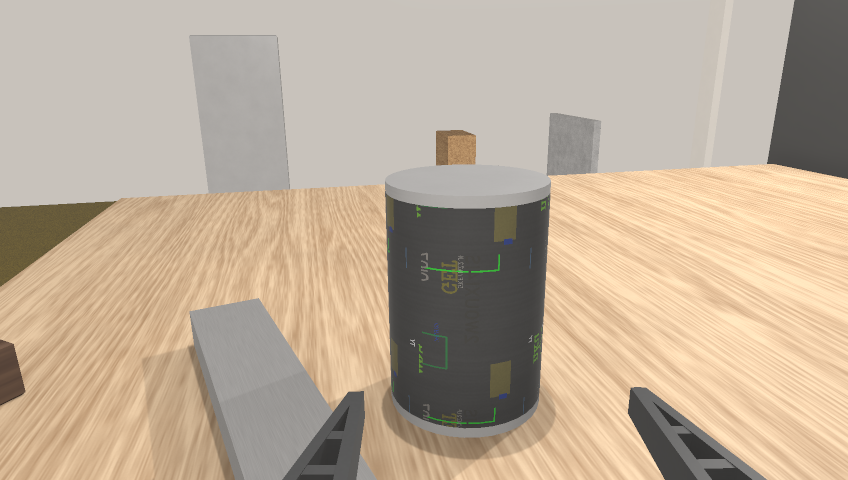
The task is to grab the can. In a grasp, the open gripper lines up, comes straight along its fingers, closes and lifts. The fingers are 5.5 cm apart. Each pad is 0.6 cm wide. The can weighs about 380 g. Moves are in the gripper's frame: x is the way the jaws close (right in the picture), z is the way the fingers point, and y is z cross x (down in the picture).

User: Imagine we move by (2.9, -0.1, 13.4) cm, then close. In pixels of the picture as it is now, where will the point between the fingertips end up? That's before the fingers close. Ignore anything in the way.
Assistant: (522, 224)

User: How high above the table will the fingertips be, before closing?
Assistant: 9.2 cm

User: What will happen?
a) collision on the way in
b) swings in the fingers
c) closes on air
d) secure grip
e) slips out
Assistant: a
